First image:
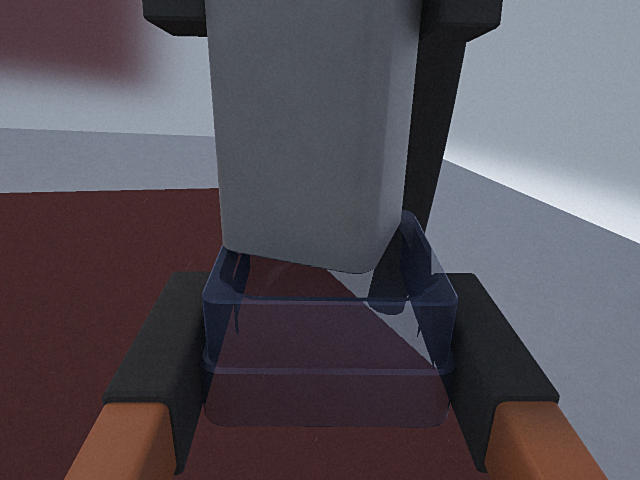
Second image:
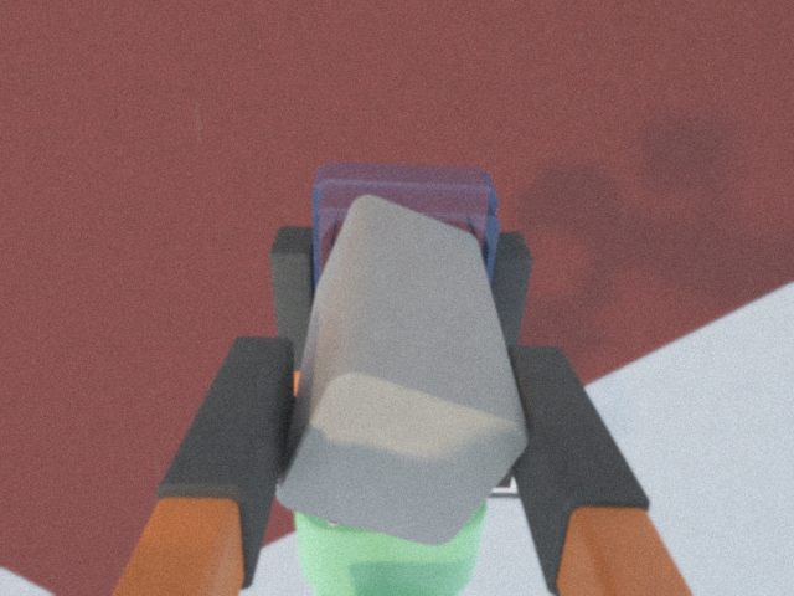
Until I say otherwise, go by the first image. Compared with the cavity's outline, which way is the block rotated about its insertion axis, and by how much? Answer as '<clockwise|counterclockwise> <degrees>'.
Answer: clockwise 21
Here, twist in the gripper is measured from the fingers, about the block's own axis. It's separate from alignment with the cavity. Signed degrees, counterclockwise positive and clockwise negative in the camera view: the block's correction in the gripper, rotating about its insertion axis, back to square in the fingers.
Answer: 21°
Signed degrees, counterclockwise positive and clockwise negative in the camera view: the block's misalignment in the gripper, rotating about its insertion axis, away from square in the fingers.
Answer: -21°
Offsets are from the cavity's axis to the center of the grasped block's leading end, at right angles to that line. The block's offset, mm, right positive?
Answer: -2.0 mm
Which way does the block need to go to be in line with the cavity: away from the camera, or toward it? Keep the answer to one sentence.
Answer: It needs to go toward the camera.
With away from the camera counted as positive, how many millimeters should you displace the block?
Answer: -5.9 mm
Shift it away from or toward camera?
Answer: Toward
